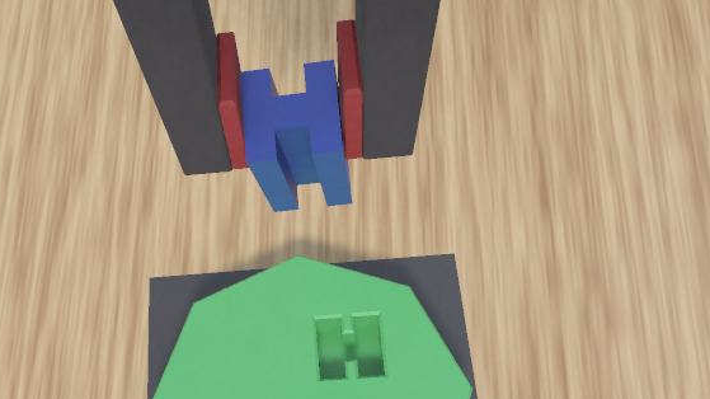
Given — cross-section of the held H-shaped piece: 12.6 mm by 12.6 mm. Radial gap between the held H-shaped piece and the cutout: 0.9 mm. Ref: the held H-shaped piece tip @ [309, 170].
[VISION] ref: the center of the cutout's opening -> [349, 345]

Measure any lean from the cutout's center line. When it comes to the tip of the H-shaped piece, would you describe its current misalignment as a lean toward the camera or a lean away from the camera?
Away
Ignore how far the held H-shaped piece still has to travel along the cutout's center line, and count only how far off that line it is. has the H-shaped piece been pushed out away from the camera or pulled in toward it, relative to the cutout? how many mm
pushed out away from the camera, 4.8 mm
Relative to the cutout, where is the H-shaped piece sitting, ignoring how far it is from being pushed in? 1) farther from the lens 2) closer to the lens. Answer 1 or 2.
1
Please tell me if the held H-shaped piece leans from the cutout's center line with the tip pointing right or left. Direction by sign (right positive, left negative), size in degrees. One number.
3
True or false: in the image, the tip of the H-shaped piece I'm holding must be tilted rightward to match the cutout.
False
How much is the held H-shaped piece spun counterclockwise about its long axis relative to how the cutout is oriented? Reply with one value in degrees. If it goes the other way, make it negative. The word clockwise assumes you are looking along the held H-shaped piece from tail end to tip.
0
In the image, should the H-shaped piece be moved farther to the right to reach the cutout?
Yes
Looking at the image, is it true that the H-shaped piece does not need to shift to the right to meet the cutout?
No
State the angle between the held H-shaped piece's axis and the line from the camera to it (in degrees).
17°
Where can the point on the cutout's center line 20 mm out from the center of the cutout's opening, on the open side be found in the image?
[348, 310]
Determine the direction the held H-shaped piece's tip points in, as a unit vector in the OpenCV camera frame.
[0.16, 0.20, 0.97]
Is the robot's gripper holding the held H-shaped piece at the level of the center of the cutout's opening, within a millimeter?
No
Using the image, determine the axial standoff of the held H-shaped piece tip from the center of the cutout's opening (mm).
67.6 mm
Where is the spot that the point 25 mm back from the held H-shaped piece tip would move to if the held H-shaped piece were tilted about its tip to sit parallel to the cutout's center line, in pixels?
[301, 74]
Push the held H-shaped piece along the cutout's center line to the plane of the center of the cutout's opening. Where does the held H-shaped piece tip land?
[323, 326]
